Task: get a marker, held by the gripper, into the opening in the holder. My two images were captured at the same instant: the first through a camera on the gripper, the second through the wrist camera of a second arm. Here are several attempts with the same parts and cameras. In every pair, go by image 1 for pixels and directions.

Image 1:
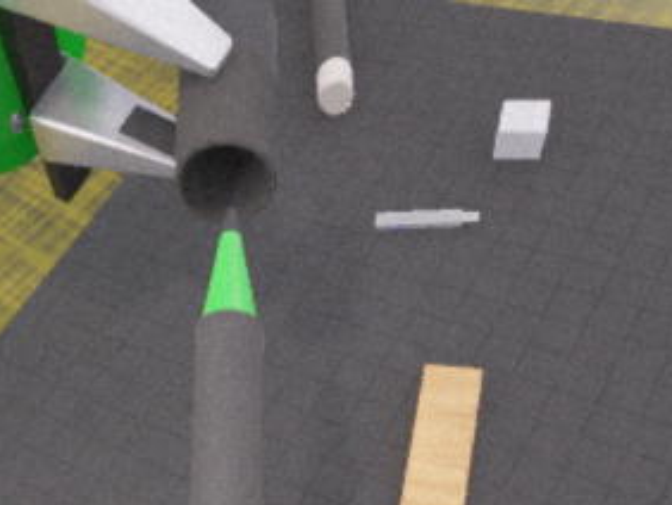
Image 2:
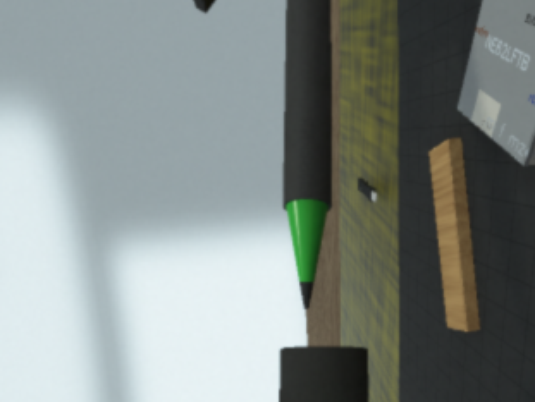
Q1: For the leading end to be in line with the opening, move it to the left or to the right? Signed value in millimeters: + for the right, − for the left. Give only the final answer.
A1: -1.3
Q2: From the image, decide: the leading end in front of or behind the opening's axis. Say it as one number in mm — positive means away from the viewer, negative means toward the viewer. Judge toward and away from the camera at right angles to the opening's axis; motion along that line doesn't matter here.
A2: -4.9
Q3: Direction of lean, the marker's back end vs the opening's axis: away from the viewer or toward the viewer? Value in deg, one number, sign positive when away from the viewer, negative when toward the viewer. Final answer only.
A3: 0
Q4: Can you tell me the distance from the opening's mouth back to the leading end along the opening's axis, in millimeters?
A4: 10.9 mm

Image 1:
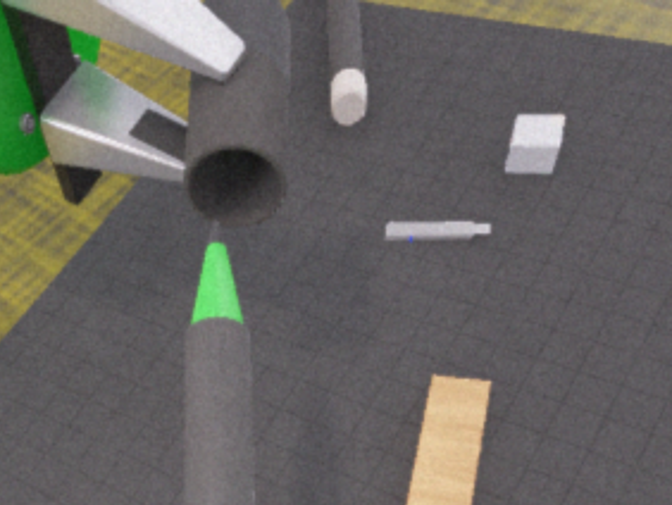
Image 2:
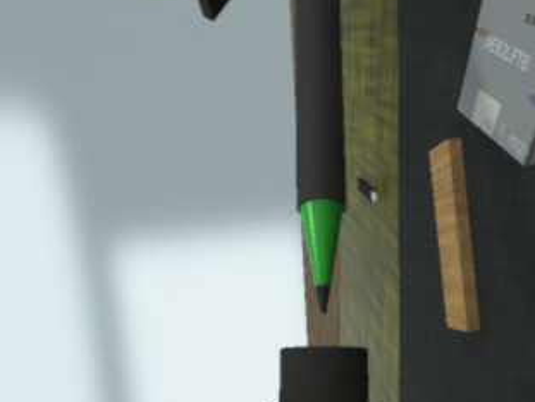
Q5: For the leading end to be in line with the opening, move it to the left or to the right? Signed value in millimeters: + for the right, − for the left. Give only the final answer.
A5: 3.9
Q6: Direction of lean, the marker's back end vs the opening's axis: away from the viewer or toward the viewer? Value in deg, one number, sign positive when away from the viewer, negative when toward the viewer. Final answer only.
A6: -1
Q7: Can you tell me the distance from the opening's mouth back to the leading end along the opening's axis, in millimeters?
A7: 9.0 mm
